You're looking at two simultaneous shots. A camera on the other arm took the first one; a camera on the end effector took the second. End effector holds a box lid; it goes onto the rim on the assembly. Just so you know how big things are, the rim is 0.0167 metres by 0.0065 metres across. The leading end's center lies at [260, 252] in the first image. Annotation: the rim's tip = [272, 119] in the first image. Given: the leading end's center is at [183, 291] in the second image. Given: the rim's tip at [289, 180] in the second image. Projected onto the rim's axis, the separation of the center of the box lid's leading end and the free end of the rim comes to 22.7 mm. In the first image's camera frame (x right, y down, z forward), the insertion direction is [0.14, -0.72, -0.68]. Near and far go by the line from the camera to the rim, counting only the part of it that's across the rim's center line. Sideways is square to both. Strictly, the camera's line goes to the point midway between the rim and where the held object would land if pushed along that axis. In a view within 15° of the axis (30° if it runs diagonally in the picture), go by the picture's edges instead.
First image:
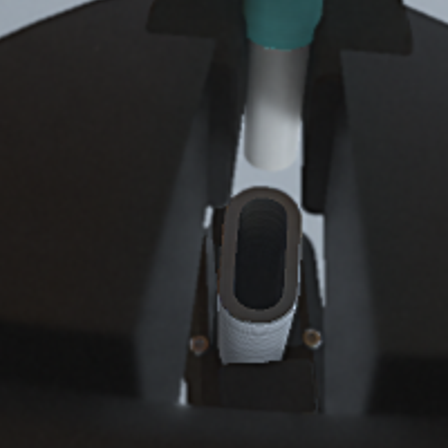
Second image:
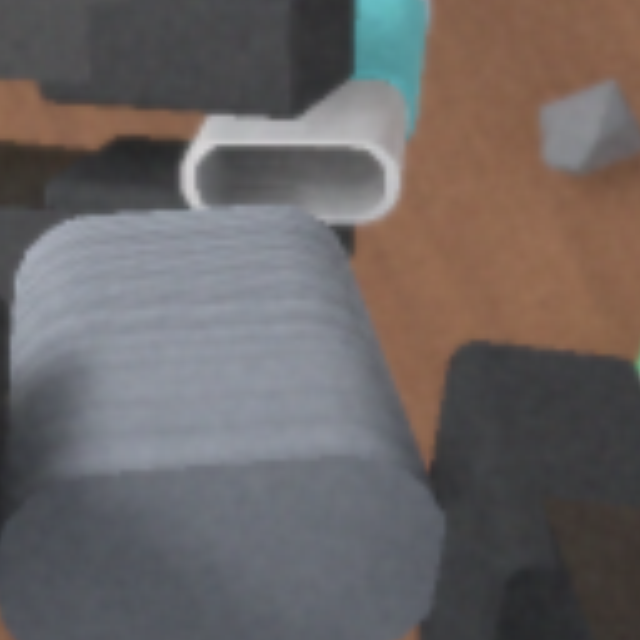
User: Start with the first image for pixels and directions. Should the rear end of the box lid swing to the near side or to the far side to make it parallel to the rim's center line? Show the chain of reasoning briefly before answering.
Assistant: Leading end at [260, 252]
30 mm back along its center line: [253, 314]
If it were straight, that would be at [255, 346]
The difference has a component of 30.1 px to the far side
At about 4.92 px/mm, that's 30.1 / 4.92 = 6.1 mm
Its rear end leans asin(6.1 / 30) = 12° that way, so its leading end points to the near side
Final answer: Near side

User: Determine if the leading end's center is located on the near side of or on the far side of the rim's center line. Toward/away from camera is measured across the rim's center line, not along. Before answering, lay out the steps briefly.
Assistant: The first image: leading end at [260, 252], rim at [272, 119]
The second image: leading end at [183, 291], rim at [289, 180]
Let g be the gap along the axis, d the offset away from the first image's camera, and s the offset to the right in the first image
s ≈ -0.2 mm
In the first image it looks 19.1 mm out along the axis: 0.69 g - 0.72 d = 19.1
In the second image it looks -4.4 mm across the axis (right is positive): 0.95 d - 0.3 s = -4.4
Solving: g = 22.8 mm, d = -4.7 mm
Final answer: Near side

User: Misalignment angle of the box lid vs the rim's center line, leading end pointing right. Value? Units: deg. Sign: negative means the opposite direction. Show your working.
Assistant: Leading end at [260, 252]
30 mm back along its center line: [253, 314]
If it were straight, that would be at [255, 346]
The difference has a component of 3.6 px left
At about 5.66 px/mm, that's 3.6 / 5.66 = 0.6 mm
Its rear end leans asin(0.6 / 30) = 1° that way, so its leading end points right
Final answer: +1

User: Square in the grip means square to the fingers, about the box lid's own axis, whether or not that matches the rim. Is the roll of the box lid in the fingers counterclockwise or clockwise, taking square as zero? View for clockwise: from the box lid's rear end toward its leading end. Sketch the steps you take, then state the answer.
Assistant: Across its leading end, its midline runs from [220, 248] to [301, 255]
Square in the fingers, that would run from [220, 253] to [300, 251]
So it's rolled about 8° counterclockwise
Final answer: Counterclockwise

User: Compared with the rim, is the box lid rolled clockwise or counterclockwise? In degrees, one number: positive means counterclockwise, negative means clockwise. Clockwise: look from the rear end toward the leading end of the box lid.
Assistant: 0
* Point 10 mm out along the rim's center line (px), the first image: [268, 171]
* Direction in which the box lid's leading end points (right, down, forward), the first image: [0.16, -0.56, -0.81]
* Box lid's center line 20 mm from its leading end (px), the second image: [202, 433]
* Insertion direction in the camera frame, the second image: [0.03, -0.52, 0.86]
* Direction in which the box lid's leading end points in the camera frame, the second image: [-0.18, -0.53, 0.83]
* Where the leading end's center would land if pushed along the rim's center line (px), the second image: [228, 182]
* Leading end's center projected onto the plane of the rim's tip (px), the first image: [268, 147]
